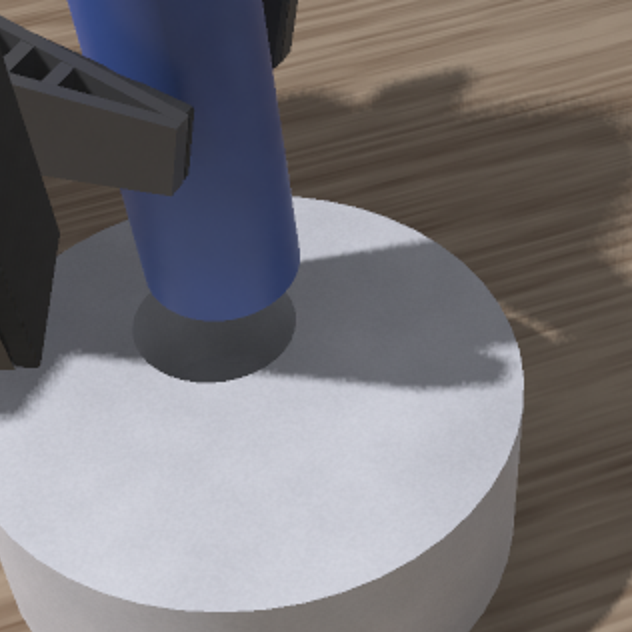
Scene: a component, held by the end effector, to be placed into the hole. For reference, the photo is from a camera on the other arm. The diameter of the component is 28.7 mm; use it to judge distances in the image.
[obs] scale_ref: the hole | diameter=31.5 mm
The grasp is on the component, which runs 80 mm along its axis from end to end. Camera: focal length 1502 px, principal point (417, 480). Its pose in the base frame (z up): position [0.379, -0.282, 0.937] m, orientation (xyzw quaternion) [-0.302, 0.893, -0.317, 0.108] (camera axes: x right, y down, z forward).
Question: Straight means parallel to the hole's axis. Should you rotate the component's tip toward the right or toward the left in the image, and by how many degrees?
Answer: Toward the left, 3°
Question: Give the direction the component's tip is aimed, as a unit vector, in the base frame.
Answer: [0.02, -0.09, -1.00]
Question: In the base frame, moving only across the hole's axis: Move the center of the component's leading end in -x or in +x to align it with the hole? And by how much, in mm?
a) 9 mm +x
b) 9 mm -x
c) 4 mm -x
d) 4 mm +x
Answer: d
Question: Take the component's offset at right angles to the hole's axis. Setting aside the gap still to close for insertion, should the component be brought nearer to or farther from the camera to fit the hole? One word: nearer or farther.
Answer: farther
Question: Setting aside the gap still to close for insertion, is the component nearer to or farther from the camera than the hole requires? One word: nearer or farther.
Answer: nearer
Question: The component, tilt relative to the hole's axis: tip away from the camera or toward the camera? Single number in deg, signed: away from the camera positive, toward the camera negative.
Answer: 5
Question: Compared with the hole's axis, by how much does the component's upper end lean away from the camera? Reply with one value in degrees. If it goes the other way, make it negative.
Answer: -5
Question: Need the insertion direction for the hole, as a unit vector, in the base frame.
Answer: [0.00, 0.00, -1.00]
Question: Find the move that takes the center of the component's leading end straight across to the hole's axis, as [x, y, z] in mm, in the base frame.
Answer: [3.7, 1.0, 0.0]
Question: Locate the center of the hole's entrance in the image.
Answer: (214, 322)
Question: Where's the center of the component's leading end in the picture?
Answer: (223, 268)
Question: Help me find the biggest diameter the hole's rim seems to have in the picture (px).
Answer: 164
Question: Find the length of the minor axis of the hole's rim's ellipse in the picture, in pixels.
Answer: 114
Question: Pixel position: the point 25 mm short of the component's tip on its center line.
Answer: (202, 168)
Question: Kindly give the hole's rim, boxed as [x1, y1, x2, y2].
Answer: [132, 266, 296, 382]
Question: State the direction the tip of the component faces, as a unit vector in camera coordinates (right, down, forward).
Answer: [0.04, 0.56, 0.83]
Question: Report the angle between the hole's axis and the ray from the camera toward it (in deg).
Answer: 46
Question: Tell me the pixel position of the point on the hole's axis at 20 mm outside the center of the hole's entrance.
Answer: (202, 244)
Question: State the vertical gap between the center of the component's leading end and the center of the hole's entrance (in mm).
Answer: 16
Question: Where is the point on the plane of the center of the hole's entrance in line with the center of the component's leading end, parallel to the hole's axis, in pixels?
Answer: (232, 328)
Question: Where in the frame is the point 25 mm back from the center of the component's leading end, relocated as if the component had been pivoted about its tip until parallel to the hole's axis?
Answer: (209, 160)
